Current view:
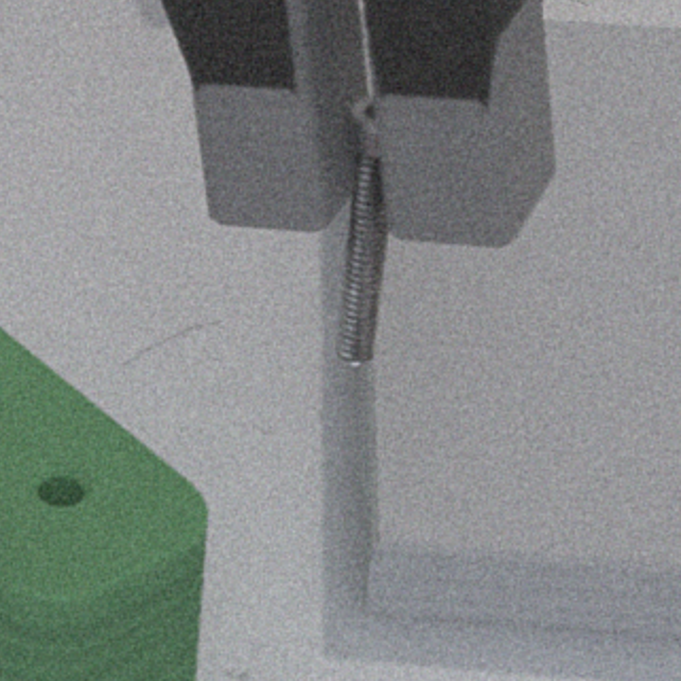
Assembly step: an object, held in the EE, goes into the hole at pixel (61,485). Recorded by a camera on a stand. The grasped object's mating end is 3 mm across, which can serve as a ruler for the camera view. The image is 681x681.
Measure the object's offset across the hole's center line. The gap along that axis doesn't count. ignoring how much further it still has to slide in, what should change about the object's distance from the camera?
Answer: make it farther
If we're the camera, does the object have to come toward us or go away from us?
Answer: away from us
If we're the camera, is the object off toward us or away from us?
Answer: toward us
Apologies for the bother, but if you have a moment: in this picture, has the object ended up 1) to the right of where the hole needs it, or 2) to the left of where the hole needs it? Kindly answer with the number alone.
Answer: 1
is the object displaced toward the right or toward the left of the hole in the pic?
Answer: toward the right
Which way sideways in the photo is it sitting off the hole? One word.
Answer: right
